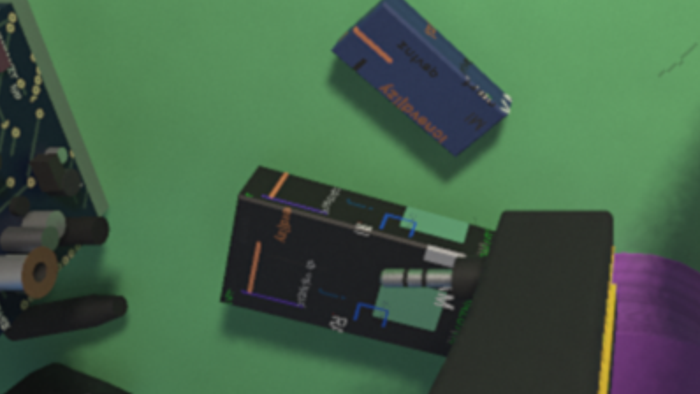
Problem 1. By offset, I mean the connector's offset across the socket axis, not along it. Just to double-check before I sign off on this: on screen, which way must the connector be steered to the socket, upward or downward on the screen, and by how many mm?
Upward, 2.6 mm
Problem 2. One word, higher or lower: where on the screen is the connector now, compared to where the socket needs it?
lower
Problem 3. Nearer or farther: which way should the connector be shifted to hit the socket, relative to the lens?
Nearer
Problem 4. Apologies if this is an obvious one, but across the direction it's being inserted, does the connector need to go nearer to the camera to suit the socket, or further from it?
nearer
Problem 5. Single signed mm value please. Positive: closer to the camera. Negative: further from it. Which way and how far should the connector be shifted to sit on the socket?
3.3
